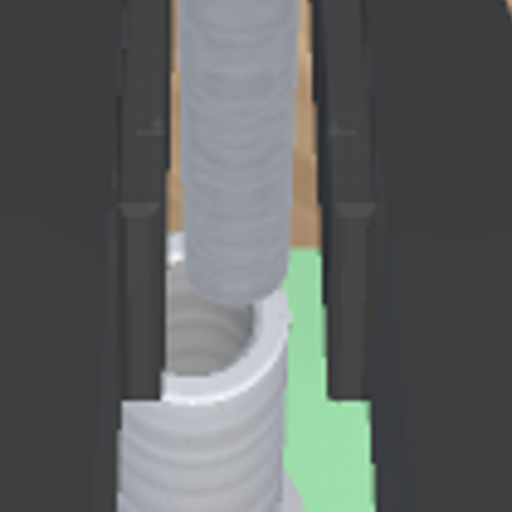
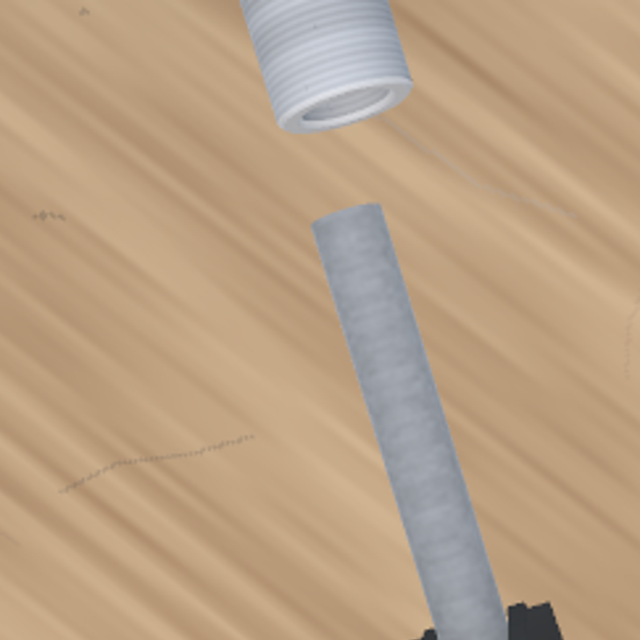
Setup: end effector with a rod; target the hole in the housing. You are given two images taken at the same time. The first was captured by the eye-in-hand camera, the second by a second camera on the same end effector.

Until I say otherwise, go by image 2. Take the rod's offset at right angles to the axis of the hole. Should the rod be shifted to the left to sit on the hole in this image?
No
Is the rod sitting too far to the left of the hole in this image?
Yes
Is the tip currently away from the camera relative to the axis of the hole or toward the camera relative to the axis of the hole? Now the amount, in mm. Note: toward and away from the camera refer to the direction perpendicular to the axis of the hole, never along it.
Toward, 0.4 mm
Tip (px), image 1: [236, 258]
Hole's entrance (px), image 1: [192, 312]
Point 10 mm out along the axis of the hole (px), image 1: [191, 236]
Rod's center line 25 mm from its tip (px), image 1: [238, 37]
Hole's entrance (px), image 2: [347, 109]
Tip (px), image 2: [345, 215]
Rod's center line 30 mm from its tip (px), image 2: [447, 547]
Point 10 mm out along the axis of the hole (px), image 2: [381, 223]
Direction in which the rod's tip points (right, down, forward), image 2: [-0.29, -0.95, -0.10]
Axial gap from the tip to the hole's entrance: 8.6 mm
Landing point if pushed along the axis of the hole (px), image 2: [315, 117]
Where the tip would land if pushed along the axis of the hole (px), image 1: [235, 323]
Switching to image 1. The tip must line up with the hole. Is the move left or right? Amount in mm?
Left, 2.7 mm
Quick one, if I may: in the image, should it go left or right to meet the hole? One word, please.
left
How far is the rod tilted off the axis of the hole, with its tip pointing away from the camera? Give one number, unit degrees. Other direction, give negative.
0
